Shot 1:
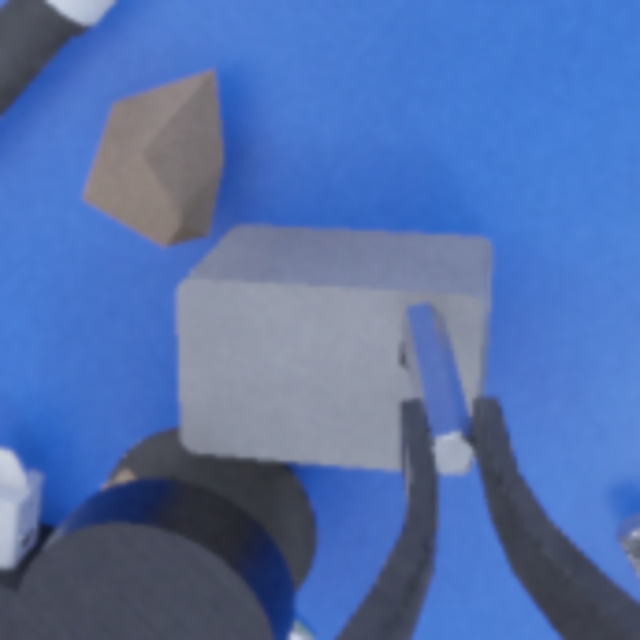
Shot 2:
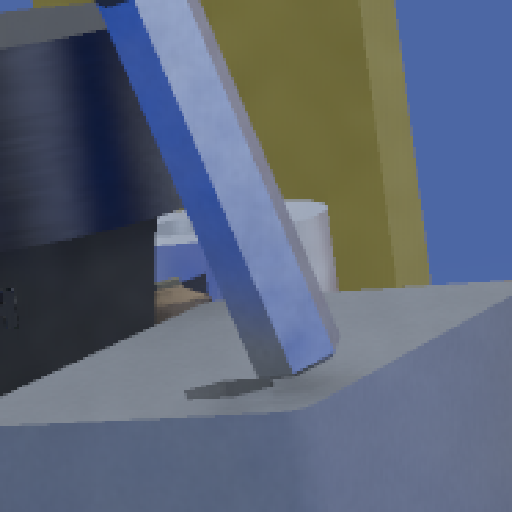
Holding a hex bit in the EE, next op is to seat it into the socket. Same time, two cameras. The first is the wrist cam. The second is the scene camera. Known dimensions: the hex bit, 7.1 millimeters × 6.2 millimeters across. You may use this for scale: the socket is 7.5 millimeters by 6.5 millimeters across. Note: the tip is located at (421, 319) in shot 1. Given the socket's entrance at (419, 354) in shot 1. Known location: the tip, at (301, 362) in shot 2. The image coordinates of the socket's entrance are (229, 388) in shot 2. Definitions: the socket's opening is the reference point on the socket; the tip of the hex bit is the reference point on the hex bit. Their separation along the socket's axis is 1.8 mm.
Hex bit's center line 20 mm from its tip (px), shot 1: (436, 389)
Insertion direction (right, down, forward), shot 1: [0.28, -0.27, 0.92]
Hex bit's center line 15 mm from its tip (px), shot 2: (223, 178)
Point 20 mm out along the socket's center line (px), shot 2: (191, 122)
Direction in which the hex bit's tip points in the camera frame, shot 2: [0.37, 0.87, 0.33]
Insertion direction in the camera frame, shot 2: [0.13, 0.97, 0.22]
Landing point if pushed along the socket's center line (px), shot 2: (304, 385)
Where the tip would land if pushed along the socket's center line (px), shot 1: (422, 316)
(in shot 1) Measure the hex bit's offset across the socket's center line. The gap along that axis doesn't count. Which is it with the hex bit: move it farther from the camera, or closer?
Move it farther from the camera, 6.3 mm.
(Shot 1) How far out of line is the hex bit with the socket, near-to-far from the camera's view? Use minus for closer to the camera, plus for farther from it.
-6.3 mm
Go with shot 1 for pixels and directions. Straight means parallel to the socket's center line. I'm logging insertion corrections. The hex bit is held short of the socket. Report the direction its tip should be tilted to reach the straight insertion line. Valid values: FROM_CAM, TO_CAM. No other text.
FROM_CAM
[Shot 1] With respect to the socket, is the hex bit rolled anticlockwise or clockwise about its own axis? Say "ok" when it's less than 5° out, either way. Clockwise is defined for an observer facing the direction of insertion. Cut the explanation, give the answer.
Clockwise
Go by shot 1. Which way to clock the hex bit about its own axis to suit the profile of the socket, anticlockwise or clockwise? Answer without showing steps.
Anticlockwise
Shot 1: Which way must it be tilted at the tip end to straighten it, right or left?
right
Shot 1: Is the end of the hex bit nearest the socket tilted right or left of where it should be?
left
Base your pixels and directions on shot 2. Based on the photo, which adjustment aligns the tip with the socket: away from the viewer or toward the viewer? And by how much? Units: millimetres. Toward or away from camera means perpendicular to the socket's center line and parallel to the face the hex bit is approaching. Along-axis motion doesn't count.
3.1 mm away
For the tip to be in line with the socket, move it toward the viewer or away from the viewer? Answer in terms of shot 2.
Away
